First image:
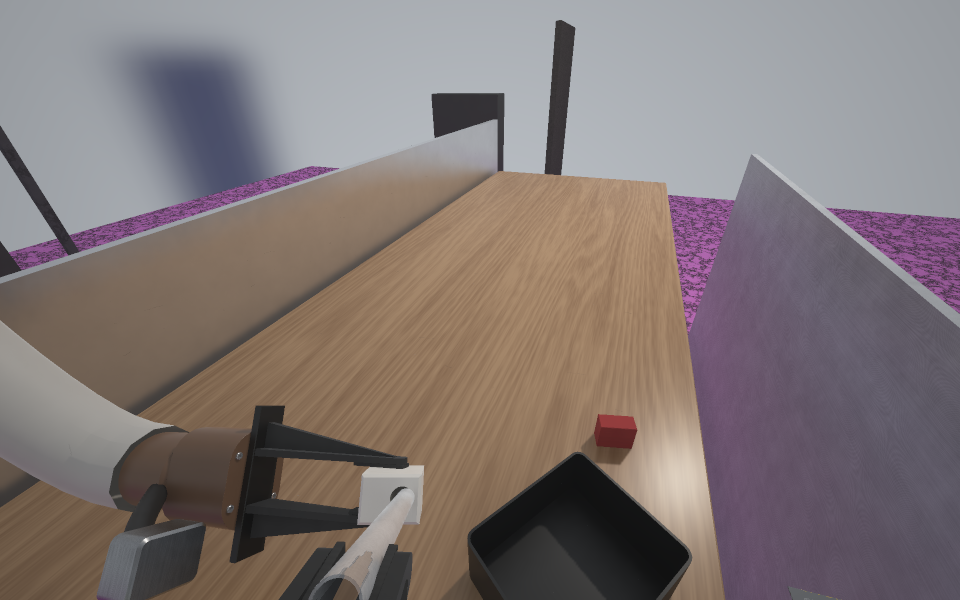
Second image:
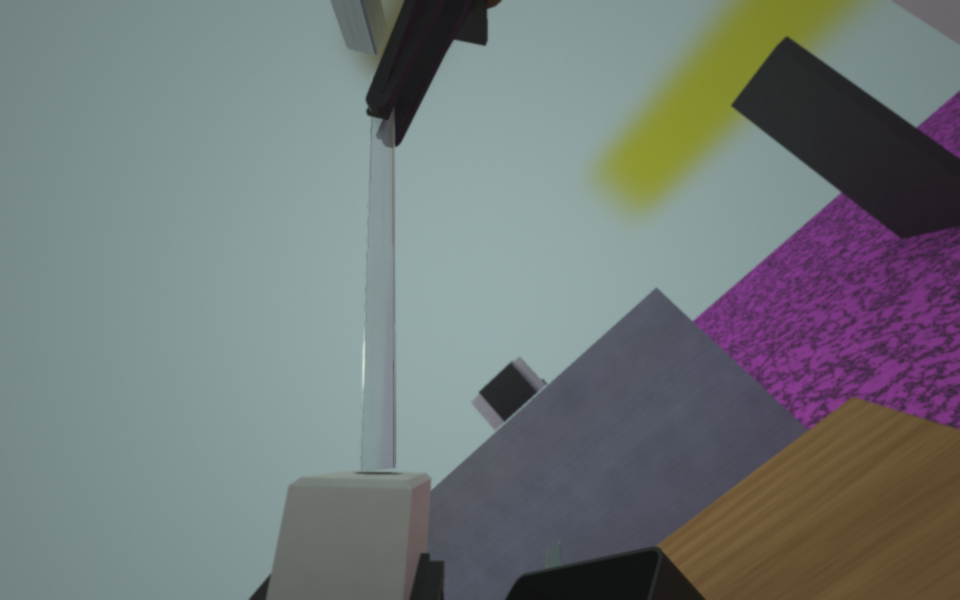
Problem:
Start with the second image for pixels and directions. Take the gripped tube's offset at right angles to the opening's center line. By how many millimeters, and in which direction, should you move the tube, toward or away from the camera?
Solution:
2.6 mm toward the camera

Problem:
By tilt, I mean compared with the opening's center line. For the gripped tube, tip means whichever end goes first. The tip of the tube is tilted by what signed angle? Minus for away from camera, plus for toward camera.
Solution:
+2°

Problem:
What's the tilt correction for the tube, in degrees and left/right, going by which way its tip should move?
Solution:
6° left
